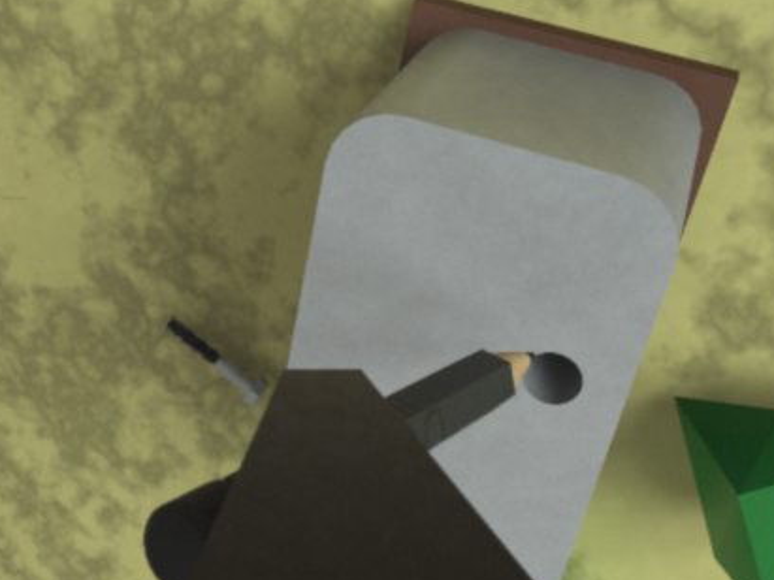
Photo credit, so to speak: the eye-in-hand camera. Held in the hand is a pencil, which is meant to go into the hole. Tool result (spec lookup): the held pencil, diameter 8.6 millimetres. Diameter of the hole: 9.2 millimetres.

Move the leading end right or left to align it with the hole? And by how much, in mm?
4 mm right

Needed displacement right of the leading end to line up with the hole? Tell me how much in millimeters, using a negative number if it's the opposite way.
+4

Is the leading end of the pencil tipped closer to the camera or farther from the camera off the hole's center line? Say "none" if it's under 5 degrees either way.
Farther

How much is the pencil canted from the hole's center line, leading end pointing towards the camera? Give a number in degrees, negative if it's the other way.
-13

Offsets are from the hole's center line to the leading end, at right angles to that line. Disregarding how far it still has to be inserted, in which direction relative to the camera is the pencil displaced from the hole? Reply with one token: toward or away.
toward

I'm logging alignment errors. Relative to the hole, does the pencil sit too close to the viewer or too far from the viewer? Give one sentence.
It sits too close to the viewer.

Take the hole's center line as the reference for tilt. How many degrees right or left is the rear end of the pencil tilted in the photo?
14° left.

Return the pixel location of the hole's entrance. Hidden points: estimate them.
x=552, y=378

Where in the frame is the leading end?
x=532, y=354

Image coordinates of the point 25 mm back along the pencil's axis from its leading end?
x=467, y=391

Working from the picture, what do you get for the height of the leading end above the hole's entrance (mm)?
6

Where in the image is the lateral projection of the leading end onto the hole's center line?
x=545, y=399

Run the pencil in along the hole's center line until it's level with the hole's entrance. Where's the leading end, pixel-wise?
x=540, y=334
